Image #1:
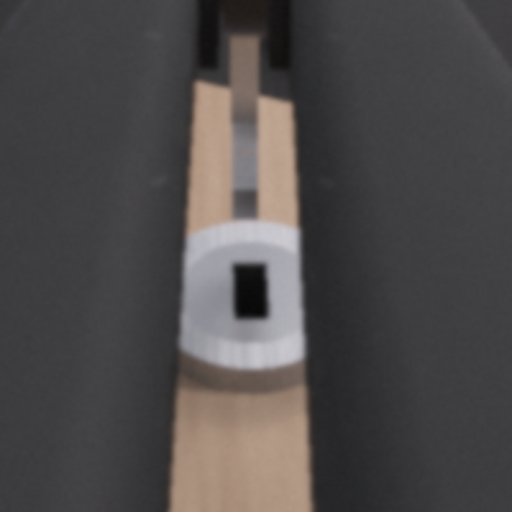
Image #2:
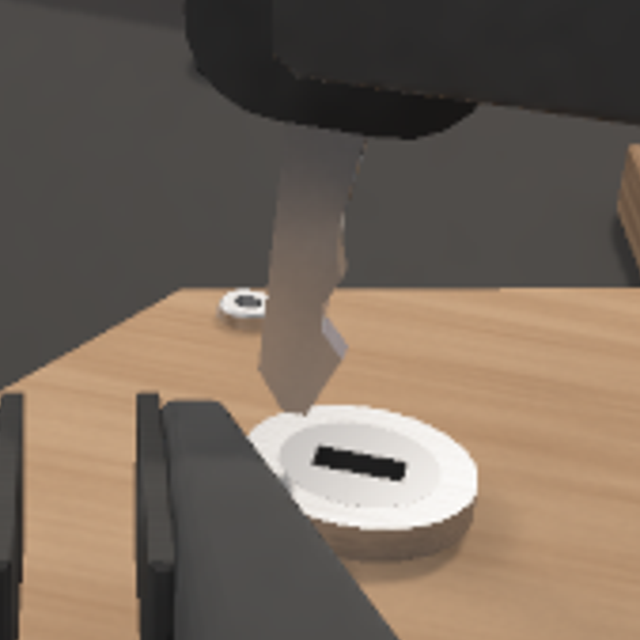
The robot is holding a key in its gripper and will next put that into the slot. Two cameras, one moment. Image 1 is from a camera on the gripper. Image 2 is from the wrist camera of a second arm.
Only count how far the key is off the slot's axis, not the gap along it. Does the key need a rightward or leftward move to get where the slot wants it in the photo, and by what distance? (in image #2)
Rightward, 5.1 mm
